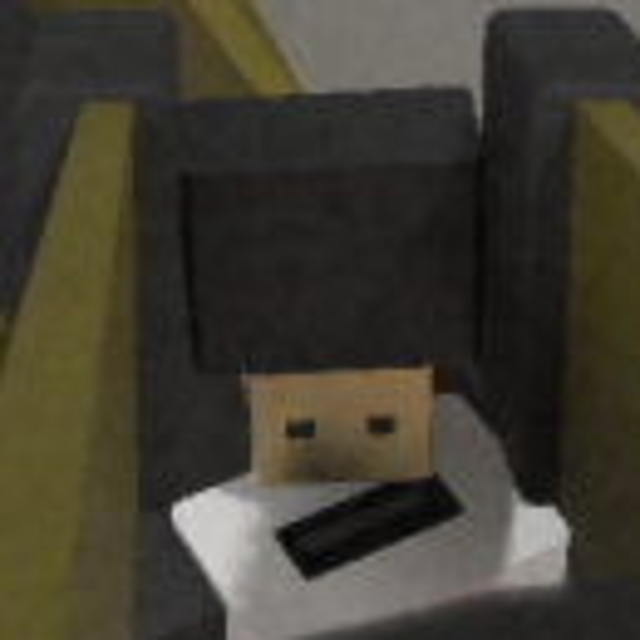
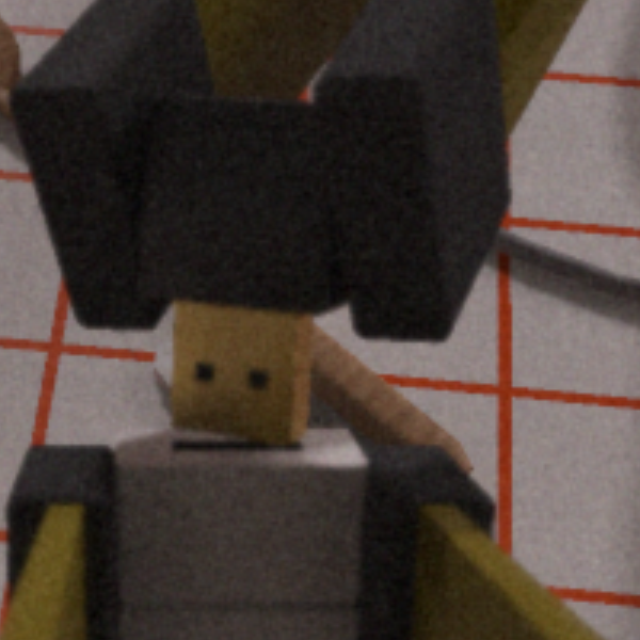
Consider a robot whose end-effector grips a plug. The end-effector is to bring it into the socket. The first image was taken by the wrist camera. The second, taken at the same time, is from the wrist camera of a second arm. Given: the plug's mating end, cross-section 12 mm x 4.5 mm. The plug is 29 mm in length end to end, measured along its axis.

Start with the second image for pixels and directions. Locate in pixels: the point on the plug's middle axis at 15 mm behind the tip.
(245, 267)
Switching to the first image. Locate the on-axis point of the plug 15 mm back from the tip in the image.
(334, 301)
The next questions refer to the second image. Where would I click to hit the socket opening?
(236, 445)
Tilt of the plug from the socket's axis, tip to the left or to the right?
Left
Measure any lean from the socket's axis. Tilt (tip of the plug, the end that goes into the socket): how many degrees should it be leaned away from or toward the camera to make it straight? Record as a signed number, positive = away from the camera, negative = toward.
-2°
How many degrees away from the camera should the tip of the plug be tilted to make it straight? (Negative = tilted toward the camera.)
-2°
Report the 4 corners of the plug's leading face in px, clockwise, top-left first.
(168, 428), (189, 418), (307, 435), (289, 446)
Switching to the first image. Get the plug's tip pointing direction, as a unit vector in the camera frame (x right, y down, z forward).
[0.06, 0.73, 0.68]
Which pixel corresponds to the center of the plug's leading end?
(341, 460)
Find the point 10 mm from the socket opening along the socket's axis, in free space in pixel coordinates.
(371, 421)
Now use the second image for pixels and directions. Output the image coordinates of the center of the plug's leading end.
(238, 432)
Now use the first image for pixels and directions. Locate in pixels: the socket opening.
(369, 521)
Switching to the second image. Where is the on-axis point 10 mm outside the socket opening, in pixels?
(238, 340)
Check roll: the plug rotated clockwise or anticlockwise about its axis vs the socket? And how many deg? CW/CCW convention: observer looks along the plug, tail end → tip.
Clockwise, 27 deg
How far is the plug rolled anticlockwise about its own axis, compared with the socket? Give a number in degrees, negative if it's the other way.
-27
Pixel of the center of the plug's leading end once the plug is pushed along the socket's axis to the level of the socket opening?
(237, 455)
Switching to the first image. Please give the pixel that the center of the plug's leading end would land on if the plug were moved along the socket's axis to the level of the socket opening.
(341, 481)
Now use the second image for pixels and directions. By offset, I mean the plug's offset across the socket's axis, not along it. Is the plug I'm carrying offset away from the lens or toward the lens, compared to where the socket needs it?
It's offset toward the lens.
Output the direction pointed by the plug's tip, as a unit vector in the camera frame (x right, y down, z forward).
[-0.03, 0.94, 0.34]
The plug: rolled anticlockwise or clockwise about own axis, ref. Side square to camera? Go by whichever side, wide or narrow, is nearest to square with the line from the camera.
Clockwise
